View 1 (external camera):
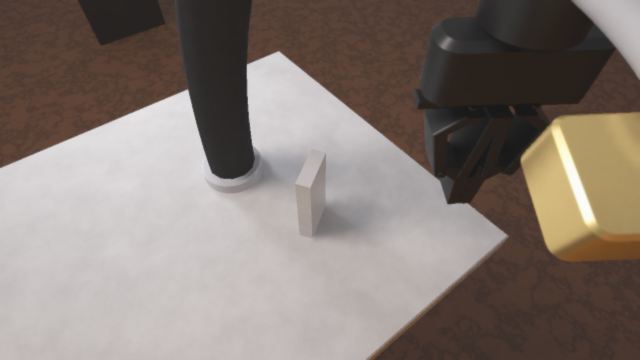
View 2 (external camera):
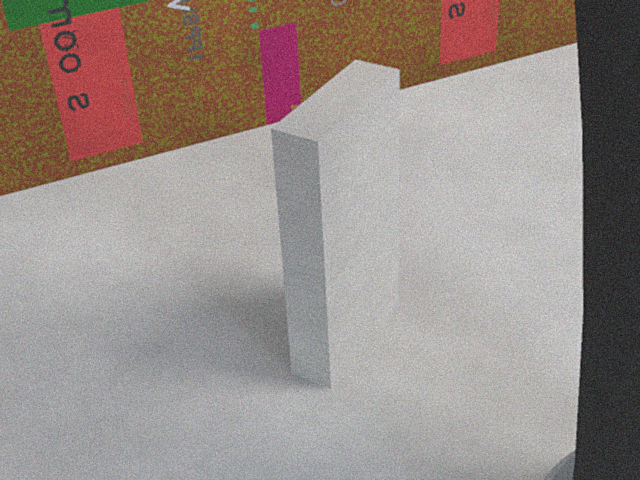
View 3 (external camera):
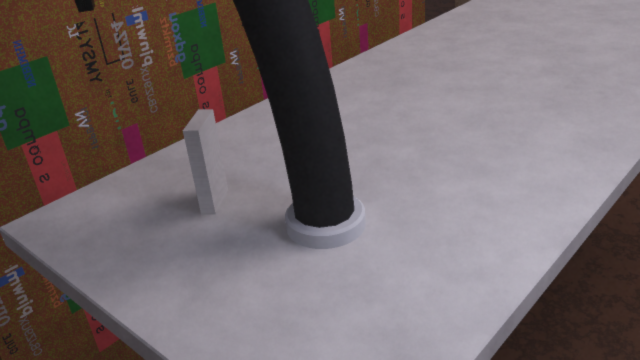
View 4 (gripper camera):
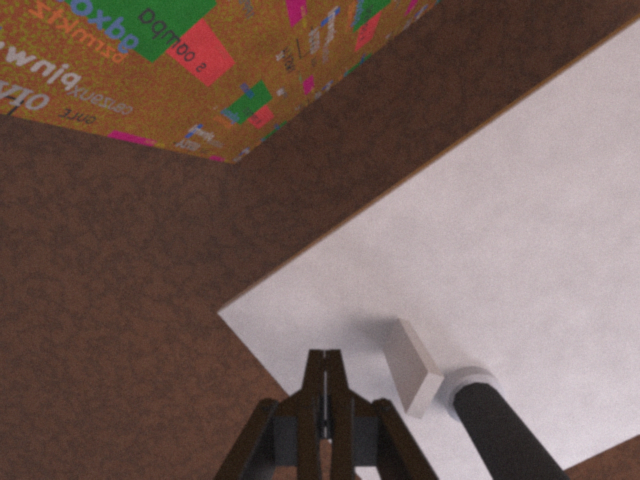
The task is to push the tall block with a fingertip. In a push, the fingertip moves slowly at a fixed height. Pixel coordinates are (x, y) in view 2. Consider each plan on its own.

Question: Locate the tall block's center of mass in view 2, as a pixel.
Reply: [342, 228]

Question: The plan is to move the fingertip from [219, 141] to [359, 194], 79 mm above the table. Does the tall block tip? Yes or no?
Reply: Yes

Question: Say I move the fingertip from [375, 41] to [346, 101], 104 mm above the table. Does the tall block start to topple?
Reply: Yes
